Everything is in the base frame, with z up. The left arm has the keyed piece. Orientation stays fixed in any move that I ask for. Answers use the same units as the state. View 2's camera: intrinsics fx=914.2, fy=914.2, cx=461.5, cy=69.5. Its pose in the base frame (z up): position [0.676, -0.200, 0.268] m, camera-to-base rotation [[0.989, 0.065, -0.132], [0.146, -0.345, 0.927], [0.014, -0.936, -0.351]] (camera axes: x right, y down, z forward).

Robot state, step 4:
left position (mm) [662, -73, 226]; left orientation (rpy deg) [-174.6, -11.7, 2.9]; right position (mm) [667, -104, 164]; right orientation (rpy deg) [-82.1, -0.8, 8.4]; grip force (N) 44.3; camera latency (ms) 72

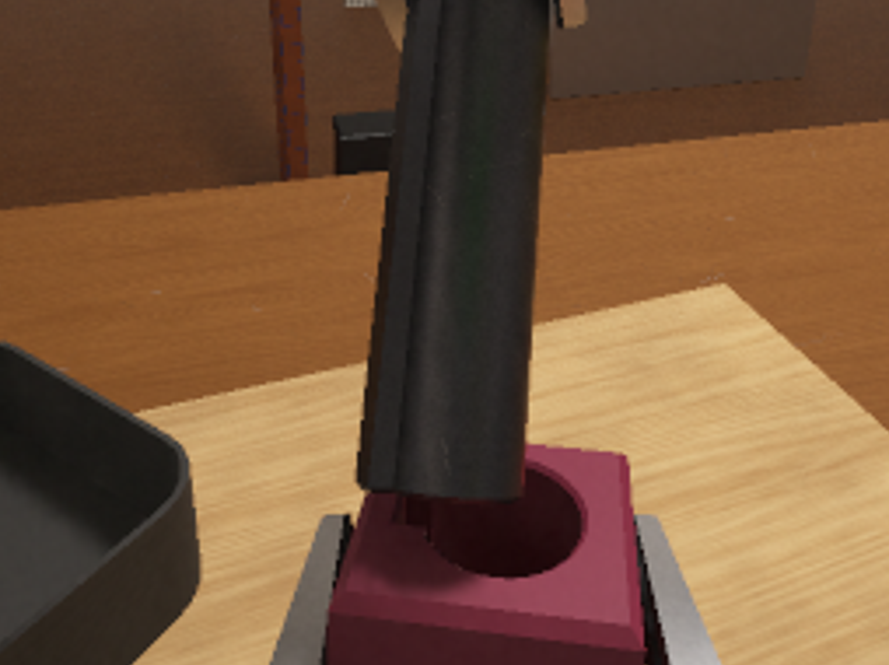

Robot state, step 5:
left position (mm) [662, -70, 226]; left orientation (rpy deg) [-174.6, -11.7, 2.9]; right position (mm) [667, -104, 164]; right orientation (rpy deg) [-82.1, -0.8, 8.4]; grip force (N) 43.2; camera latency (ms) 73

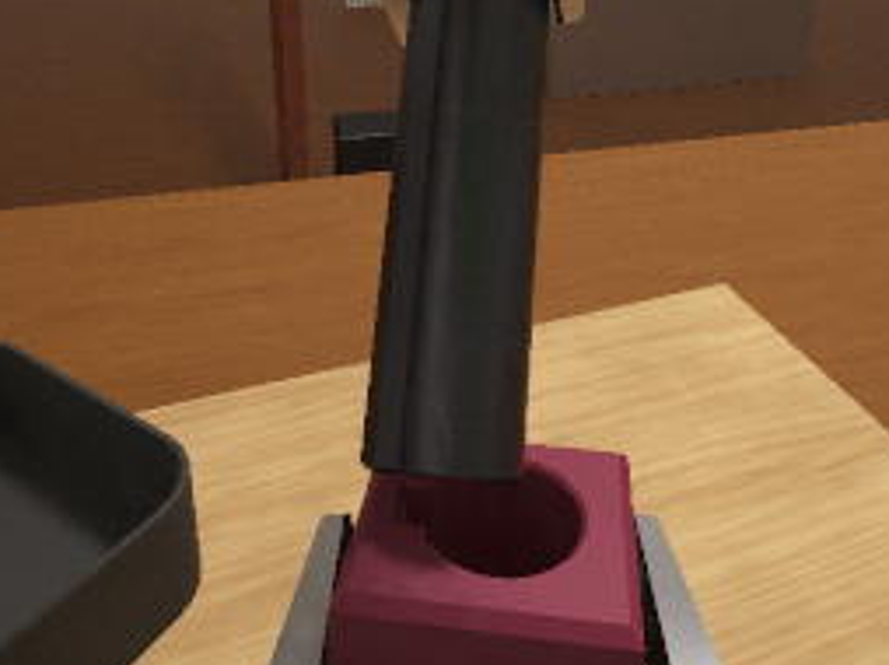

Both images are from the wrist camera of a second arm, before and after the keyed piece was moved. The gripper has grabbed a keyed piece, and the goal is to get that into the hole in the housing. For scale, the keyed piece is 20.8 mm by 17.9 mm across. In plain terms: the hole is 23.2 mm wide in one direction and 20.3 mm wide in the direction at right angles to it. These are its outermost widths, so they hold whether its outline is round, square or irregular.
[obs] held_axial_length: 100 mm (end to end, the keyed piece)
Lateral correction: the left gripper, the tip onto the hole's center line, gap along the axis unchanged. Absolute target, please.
[669, -70, 226]
